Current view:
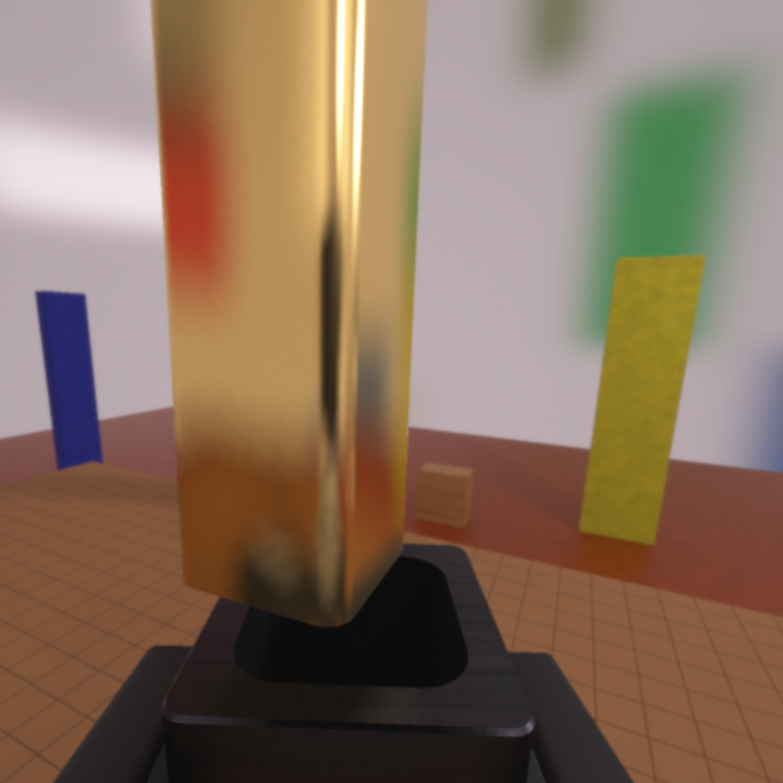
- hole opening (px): [353, 605]
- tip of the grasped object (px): [301, 560]
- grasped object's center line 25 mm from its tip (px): [301, 331]
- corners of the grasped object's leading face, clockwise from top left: [171, 582], [276, 516], [408, 543], [341, 633]
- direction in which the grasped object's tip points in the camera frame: [-0.02, 0.98, 0.19]
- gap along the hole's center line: 7 mm
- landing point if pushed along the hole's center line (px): [301, 619]
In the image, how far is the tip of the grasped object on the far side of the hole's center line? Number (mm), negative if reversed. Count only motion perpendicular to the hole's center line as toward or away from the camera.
-2
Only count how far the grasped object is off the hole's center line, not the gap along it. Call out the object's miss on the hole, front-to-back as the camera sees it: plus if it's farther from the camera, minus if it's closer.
-2 mm
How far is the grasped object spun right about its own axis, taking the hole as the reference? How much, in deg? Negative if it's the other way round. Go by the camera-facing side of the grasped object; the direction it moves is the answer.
-22
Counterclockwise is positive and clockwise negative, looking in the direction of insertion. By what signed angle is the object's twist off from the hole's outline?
-22°
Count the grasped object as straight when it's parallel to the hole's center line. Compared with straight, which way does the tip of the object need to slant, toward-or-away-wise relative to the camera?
Away from the camera
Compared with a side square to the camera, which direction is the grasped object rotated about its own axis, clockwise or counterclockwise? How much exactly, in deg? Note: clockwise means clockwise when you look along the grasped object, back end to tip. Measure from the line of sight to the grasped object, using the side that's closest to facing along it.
30° clockwise
